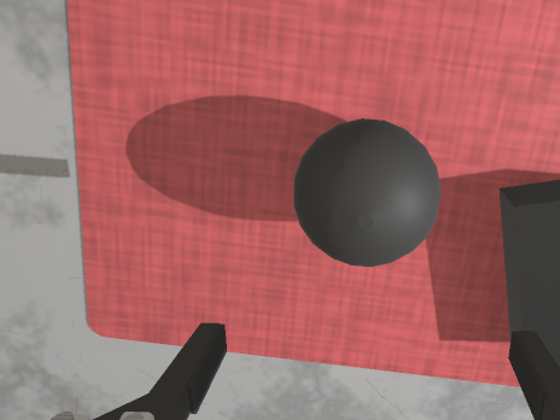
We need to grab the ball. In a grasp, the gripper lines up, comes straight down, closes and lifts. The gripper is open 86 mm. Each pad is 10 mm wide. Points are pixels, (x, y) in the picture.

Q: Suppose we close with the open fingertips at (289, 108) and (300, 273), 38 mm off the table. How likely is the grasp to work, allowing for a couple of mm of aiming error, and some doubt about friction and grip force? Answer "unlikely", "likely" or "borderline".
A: unlikely
